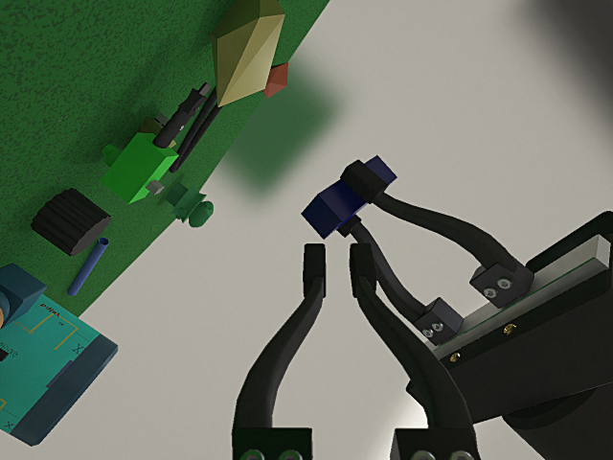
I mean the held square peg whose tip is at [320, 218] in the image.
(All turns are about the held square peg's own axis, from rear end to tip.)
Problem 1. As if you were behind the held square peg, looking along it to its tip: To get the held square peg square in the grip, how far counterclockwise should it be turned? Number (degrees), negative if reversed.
-8
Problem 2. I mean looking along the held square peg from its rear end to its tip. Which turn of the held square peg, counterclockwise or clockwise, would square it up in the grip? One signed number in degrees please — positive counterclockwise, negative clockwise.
-8
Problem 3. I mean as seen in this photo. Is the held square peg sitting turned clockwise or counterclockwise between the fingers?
clockwise
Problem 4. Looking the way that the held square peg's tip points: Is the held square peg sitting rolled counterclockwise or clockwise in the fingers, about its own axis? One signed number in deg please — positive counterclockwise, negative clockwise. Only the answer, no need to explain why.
8
